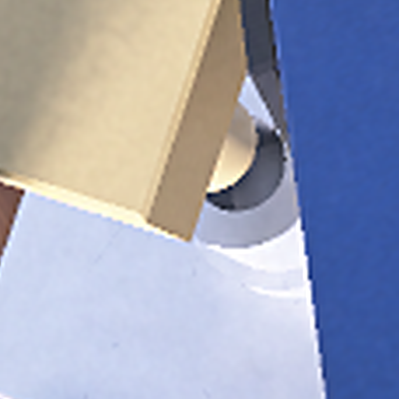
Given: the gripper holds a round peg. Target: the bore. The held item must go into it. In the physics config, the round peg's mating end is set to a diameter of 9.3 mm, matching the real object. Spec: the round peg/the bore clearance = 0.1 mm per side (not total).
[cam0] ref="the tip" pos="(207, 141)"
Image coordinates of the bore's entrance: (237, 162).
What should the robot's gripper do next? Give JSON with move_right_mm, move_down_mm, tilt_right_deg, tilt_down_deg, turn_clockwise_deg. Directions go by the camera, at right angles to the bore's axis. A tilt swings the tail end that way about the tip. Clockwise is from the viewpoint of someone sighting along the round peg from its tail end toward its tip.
{"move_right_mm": 0.0, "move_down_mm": 0.0, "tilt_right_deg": 0, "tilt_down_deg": -1, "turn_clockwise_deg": 0}
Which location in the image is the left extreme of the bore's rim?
(189, 165)
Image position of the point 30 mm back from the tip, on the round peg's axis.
(100, 73)
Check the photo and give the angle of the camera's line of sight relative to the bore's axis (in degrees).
18 degrees
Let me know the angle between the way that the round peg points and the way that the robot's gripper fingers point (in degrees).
44 degrees
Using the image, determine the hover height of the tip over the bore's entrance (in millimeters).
10.7 mm
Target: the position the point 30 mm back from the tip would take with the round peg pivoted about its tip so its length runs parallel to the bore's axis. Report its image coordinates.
(101, 69)
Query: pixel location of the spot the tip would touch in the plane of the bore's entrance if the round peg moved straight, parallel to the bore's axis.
(237, 162)
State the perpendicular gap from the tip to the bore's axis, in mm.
0.0 mm
